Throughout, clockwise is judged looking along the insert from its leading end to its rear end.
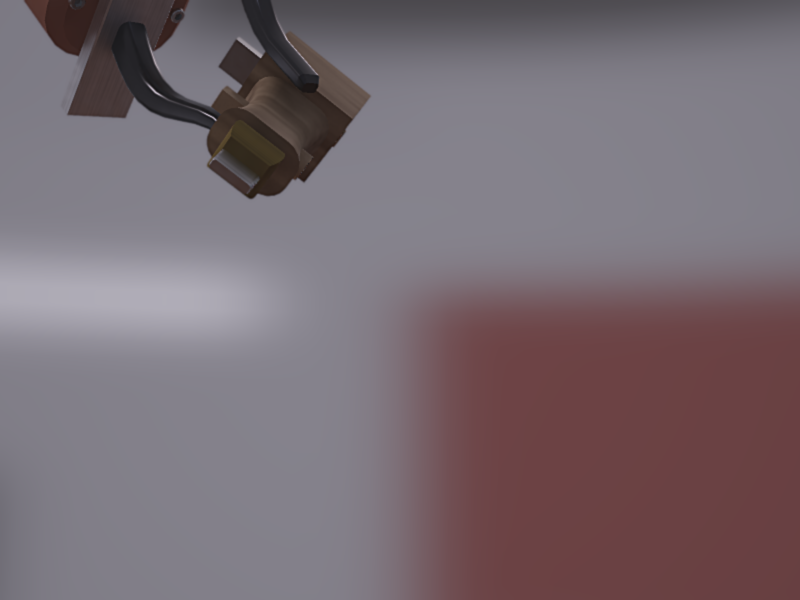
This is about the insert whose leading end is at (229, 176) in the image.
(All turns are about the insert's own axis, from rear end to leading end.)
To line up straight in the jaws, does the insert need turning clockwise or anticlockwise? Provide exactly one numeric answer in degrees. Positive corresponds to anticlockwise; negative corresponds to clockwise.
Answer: 8
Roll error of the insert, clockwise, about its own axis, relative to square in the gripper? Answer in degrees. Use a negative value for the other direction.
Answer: 8
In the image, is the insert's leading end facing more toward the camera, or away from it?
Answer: toward
